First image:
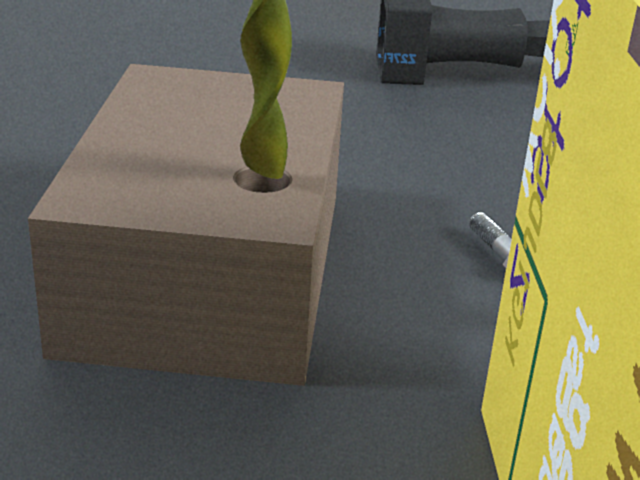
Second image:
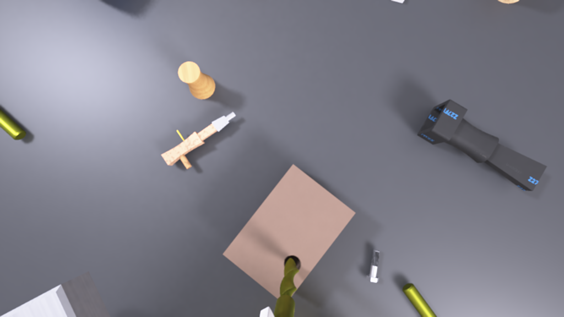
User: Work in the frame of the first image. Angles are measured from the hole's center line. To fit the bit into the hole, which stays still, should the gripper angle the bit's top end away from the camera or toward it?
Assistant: Angle the top end 9 degrees away from the camera.
